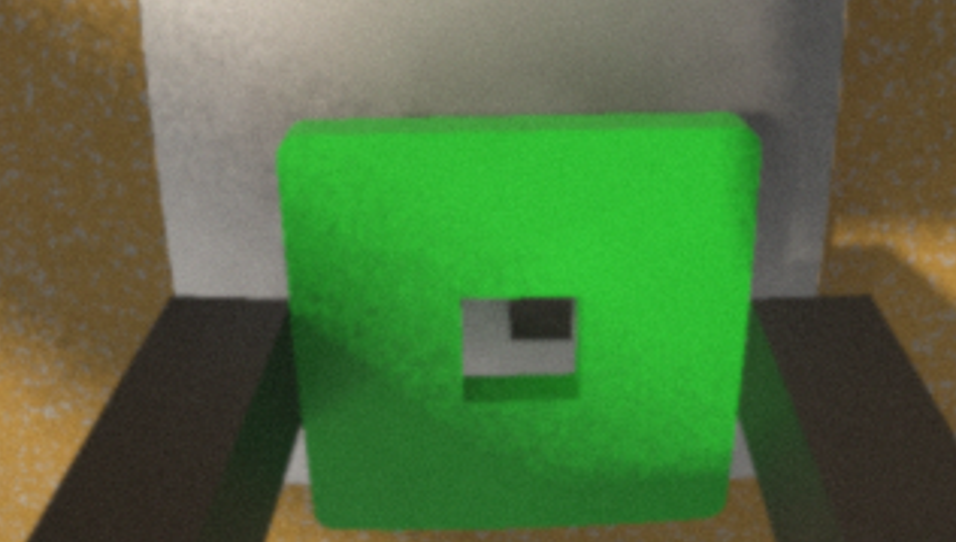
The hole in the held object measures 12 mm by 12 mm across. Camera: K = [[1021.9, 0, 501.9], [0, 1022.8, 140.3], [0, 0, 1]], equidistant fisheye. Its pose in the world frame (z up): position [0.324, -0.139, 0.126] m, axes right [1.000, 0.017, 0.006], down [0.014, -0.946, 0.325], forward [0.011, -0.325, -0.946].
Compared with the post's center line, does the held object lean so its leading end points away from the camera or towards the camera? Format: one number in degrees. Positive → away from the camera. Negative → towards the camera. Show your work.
If it were straight, the held object would be seen about 29° from end-on
It's seen about 28° from end-on
Its rear end leans 29 - 28 = 1° towards the camera, so its leading end points away from the camera
So: 1

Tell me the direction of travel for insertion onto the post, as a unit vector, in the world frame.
[0.00, 0.00, -1.00]

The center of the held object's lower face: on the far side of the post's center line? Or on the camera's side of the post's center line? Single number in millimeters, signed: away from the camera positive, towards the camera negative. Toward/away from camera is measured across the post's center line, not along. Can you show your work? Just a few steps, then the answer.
Leading end at (519, 325), post at (540, 313)
Gap along the axis ≈ 3.5 mm
Pushed straight on, it lands at (518, 309)
Its miss has a component of 4.9 px towards the camera
Scale that way ≈ 8.05 px/mm
Offset = 4.9 / 8.05 = 0.6 mm
So: -0.6

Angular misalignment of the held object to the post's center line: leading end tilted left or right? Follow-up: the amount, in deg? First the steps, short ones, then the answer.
Leading end at (519, 325)
10 mm back along its center line: (524, 373)
If it were straight, that would be at (521, 375)
The difference has a component of 2.9 px right
At about 10.34 px/mm, that's 2.9 / 10.34 = 0.3 mm
Its rear end leans asin(0.3 / 10) = 2° that way, so its leading end points left
So: Left, 2°

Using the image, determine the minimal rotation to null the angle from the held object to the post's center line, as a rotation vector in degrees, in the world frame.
[2, -1, 0]

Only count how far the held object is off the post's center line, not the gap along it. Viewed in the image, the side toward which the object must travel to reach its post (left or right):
Right

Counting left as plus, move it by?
-2.4 mm

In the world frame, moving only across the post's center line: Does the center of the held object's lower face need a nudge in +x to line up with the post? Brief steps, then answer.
Move right ≈ 2.4 mm, along [1.00, 0.08, 0.00]
Move away from the camera ≈ 0.6 mm, along [0.08, -1.00, 0.00]
x: 2.4 × 1.0 + 0.6 × 0.08 = 2.4 mm
So: Yes

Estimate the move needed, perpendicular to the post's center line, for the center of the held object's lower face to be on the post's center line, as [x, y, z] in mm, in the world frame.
[2.4, -0.4, 0.0]

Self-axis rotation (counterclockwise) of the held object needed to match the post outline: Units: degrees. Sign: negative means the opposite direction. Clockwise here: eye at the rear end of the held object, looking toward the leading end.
0

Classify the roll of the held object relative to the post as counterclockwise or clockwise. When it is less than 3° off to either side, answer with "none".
none
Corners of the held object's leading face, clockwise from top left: (284, 119), (748, 111), (714, 489), (321, 500)
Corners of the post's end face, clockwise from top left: (509, 286), (572, 285), (571, 340), (509, 340)
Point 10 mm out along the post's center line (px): (544, 361)
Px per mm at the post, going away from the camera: 8.0
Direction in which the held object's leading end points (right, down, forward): [-0.03, -0.30, 0.95]
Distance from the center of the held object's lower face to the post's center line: 2.5 mm
